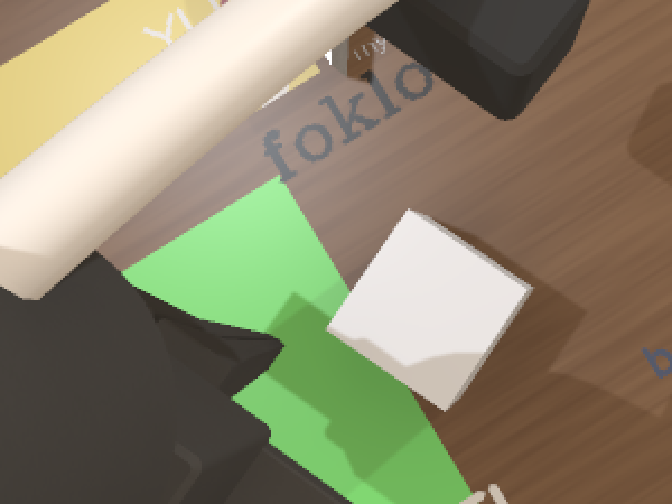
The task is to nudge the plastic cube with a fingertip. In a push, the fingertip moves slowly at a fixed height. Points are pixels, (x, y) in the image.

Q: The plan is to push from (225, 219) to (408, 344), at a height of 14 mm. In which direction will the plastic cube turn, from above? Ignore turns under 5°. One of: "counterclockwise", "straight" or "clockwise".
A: counterclockwise
